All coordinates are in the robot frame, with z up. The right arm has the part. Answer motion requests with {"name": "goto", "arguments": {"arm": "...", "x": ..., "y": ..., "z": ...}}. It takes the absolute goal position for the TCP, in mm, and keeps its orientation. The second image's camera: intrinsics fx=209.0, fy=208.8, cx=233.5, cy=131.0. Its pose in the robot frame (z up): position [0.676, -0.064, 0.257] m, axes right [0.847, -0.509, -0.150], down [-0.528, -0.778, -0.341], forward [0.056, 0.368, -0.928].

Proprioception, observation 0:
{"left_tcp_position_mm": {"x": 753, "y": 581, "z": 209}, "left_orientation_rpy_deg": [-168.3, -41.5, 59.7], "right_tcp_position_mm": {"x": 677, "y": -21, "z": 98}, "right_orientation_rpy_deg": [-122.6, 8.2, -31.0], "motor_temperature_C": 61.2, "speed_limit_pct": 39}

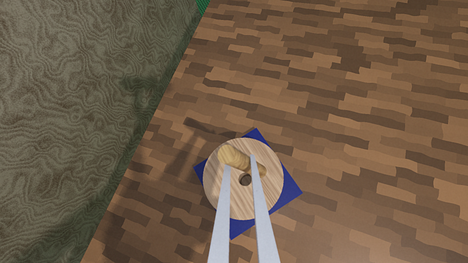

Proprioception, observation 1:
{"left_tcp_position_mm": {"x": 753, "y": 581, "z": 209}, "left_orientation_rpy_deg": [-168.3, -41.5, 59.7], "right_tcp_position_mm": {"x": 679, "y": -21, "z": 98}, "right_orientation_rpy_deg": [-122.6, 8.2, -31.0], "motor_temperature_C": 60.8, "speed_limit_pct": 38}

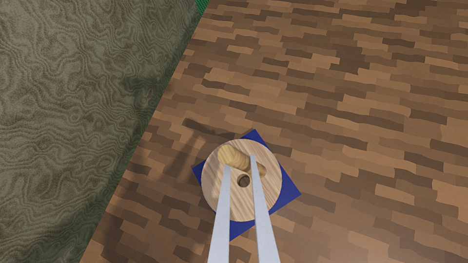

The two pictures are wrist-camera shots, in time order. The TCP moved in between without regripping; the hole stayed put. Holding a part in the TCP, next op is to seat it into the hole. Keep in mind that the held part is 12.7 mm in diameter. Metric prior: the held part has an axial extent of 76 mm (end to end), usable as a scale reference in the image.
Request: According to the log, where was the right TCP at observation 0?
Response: {"x": 677, "y": -21, "z": 98}

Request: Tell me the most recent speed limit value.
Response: 38%

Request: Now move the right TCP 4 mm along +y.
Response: {"name": "goto", "arguments": {"arm": "right", "x": 679, "y": -17, "z": 98}}
